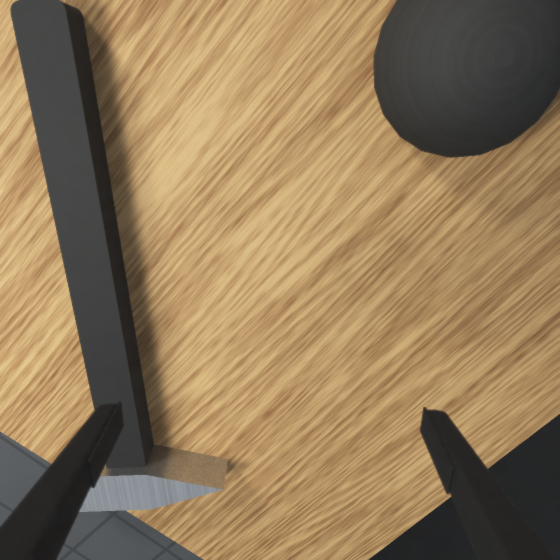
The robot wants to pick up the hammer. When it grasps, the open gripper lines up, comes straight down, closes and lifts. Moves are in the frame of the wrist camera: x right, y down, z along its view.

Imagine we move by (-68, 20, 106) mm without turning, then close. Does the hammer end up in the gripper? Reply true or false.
true

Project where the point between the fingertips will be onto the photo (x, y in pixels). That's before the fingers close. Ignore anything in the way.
(132, 396)

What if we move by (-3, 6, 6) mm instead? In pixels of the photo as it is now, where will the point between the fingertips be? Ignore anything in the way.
(260, 433)

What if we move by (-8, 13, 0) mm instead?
(241, 466)

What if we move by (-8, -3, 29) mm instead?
(248, 381)

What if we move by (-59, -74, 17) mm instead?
(70, 145)

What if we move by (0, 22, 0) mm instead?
(273, 501)

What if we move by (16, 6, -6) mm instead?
(338, 448)

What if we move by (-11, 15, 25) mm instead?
(237, 443)

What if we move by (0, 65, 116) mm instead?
(275, 482)
